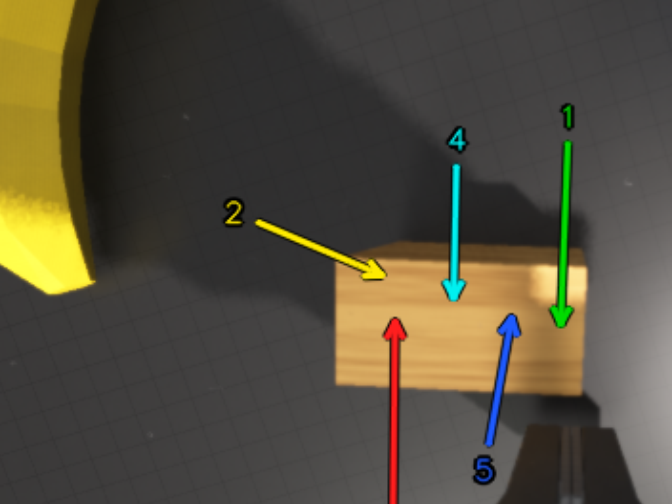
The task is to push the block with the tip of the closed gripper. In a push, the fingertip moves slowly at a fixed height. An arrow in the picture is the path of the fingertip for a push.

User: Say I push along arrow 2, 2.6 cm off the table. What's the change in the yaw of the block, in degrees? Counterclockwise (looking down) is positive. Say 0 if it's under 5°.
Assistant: 0
